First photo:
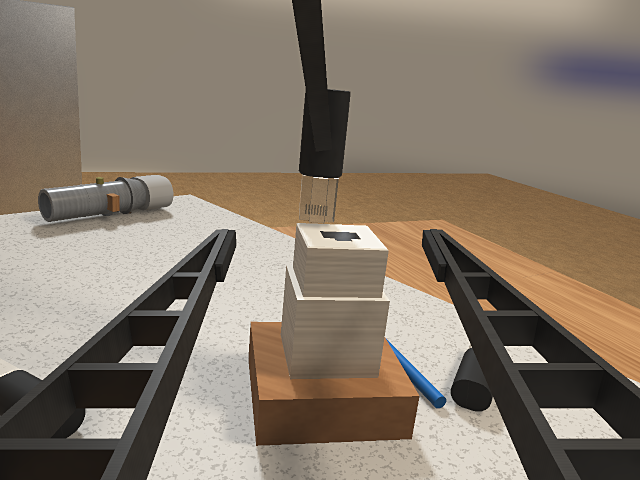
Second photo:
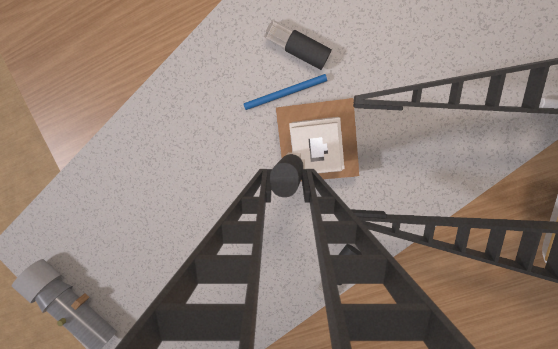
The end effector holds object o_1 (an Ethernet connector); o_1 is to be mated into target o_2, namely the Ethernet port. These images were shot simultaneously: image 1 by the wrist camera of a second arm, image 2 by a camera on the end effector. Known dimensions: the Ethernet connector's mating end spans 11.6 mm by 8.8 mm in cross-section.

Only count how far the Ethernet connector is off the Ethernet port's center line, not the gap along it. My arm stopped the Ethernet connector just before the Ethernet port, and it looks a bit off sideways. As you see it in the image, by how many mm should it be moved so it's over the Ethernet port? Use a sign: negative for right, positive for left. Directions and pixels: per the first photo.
-8 mm

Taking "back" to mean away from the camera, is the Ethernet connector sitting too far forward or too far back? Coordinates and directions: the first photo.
too far back

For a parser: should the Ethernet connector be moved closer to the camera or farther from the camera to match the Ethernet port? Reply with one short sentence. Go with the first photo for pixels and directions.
It should be moved closer to the camera.
